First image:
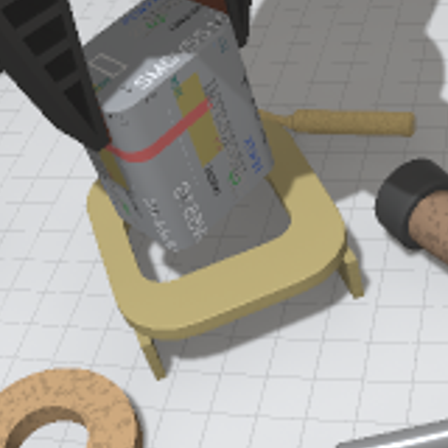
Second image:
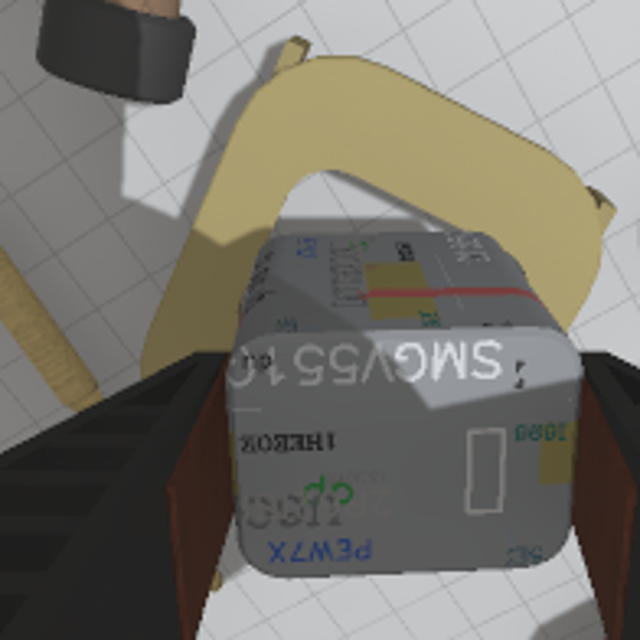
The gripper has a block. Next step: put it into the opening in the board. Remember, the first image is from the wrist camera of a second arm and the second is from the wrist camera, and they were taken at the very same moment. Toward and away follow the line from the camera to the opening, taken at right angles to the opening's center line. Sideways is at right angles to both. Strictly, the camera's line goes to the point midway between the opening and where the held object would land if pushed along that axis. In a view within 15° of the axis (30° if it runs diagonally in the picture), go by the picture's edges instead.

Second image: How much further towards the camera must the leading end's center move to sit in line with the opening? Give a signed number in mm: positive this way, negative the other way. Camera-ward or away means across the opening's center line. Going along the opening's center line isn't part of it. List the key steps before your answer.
The second image: leading end at (381, 325), opening at (382, 304)
The first image: leading end at (195, 187), opening at (205, 220)
Let g be the gap along the axis, d the offset away from the second image's camera, and s the offset to the right in the second image
s ≈ 0.0 mm
In the second image it looks 3.3 mm out along the axis: 0.31 g + 0.95 d = 3.3
In the first image it looks 9.1 mm out along the axis: 0.76 g + 0.58 d - 0.29 s = 9.1
Solving: g = 12.4 mm, d = -0.6 mm
Final answer: -0.6

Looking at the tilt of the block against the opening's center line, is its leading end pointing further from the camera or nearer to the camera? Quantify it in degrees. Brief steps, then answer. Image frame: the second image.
Leading end at (381, 325)
30 mm back along its center line: (394, 397)
If it were straight, that would be at (376, 402)
The difference has a component of 5.8 px nearer to the camera
At about 7.01 px/mm, that's 5.8 / 7.01 = 0.8 mm
Its tail end leans asin(0.8 / 30) = 2° that way, so its leading end points further from the camera
Final answer: Further, 2°

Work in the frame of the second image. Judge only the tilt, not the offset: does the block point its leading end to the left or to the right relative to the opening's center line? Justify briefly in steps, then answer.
Leading end at (381, 325)
30 mm back along its center line: (394, 397)
If it were straight, that would be at (376, 402)
The difference has a component of 18.2 px to the right
At about 7.65 px/mm, that's 18.2 / 7.65 = 2.4 mm
Its tail end leans asin(2.4 / 30) = 5° that way, so its leading end points to the left
Final answer: Left

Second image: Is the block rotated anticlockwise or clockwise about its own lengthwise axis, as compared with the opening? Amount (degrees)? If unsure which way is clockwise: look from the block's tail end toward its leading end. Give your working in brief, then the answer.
Across its leading end, its midline runs from (261, 328) to (498, 322)
Matched to the opening, that would run from (271, 277) to (484, 372)
So it's rolled about 26° anticlockwise
Final answer: Anticlockwise, 26°
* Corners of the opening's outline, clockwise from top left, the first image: (118, 210), (258, 157), (300, 229), (146, 290)
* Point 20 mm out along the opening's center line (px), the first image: (187, 165)
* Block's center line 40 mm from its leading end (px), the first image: (150, 74)
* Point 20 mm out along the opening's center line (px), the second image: (379, 345)
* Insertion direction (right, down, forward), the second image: [0.00, -0.38, 0.92]
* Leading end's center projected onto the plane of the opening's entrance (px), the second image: (382, 301)
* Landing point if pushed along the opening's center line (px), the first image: (206, 221)

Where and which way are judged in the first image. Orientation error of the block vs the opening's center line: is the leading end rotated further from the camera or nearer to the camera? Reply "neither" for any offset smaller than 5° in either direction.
neither

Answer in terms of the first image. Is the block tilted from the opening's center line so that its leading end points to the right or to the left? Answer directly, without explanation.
Right

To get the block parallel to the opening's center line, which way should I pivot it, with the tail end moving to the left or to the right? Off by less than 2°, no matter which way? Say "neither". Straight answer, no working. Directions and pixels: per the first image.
Right
